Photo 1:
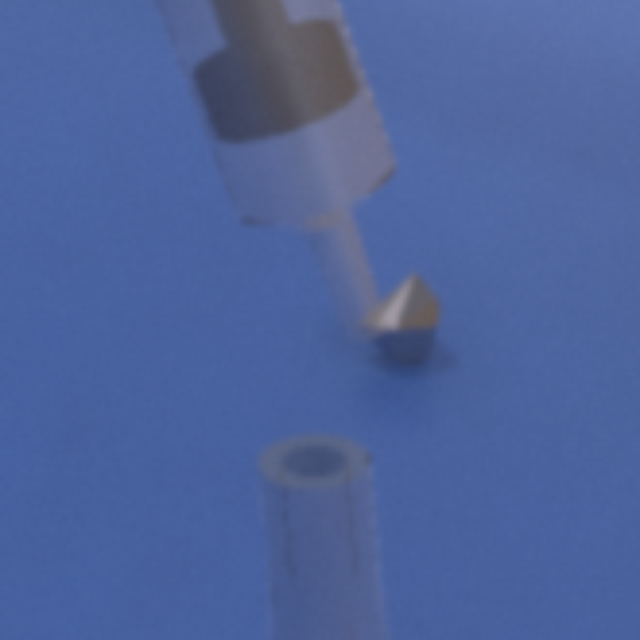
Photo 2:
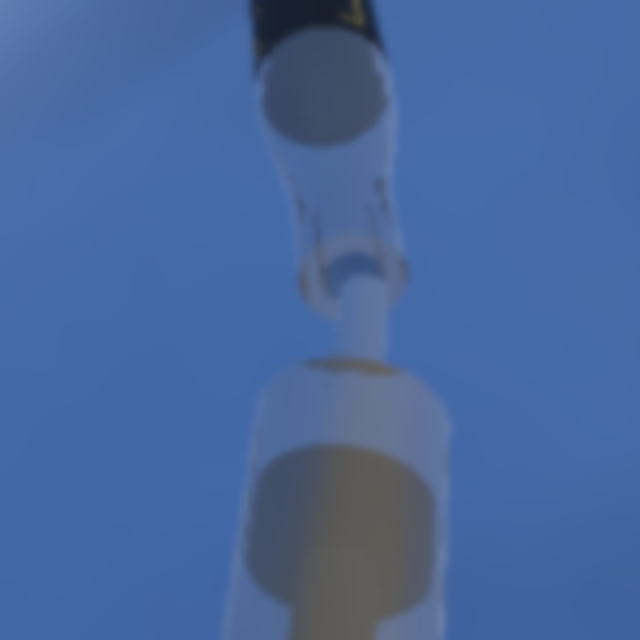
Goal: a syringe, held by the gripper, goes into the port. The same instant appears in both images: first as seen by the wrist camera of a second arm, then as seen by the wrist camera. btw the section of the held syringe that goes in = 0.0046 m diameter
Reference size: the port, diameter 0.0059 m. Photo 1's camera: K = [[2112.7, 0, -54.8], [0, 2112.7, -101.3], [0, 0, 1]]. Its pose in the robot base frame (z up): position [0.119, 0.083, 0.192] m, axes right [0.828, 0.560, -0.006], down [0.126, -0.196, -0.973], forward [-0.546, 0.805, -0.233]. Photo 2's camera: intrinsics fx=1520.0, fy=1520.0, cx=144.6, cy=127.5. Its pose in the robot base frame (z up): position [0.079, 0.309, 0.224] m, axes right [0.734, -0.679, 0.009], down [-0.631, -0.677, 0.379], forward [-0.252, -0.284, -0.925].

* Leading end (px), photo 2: (364, 289)
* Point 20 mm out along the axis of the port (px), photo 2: (374, 415)
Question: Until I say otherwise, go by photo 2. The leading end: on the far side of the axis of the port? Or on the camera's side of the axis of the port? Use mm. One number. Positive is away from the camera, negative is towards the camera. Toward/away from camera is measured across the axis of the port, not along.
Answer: -6.4
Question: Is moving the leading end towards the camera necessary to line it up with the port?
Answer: No
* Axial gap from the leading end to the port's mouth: 11.1 mm
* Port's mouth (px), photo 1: (313, 461)
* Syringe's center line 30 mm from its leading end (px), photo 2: (335, 598)
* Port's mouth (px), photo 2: (353, 278)
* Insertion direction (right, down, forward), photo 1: [0.12, 0.97, 0.22]
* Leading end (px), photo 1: (368, 331)
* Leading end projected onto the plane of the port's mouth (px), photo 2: (352, 220)
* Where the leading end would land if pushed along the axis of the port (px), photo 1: (377, 444)
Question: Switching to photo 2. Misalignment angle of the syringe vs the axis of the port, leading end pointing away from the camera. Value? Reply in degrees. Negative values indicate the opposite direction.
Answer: -11
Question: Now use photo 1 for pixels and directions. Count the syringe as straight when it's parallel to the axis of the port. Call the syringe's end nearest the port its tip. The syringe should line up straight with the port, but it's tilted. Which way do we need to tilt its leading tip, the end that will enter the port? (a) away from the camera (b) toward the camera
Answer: a
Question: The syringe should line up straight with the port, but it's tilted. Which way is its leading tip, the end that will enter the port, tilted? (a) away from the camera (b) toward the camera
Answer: b
